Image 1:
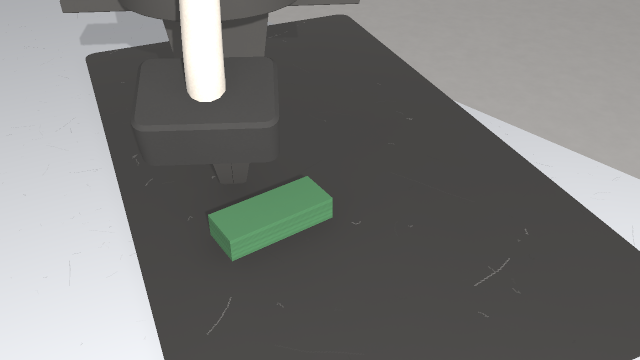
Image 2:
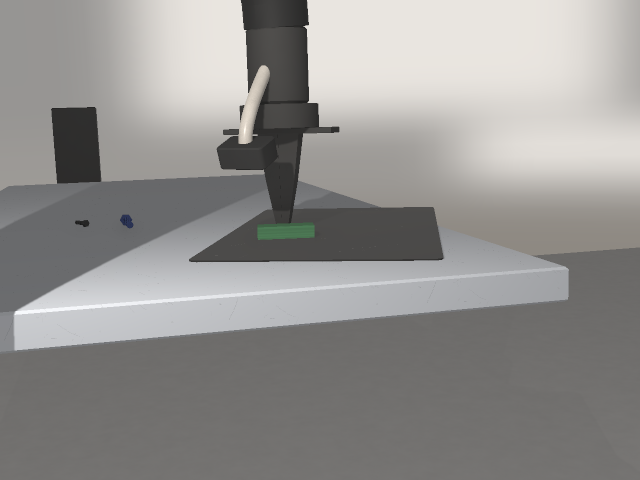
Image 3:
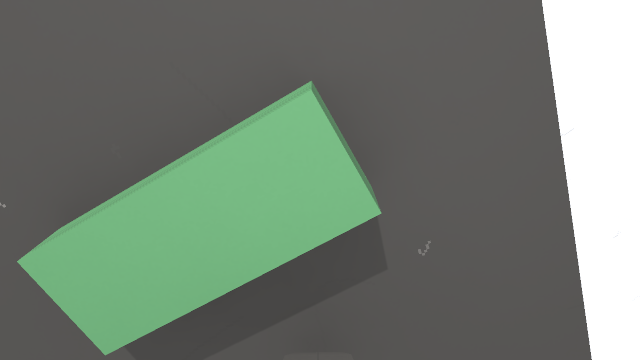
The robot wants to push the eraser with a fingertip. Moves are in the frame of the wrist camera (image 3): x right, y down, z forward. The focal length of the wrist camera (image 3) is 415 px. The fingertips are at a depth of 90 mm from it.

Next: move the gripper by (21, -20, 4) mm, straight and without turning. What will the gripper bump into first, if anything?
The table

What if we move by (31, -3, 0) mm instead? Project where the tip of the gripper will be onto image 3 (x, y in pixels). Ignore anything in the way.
(463, 346)

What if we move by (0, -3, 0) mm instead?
(318, 345)
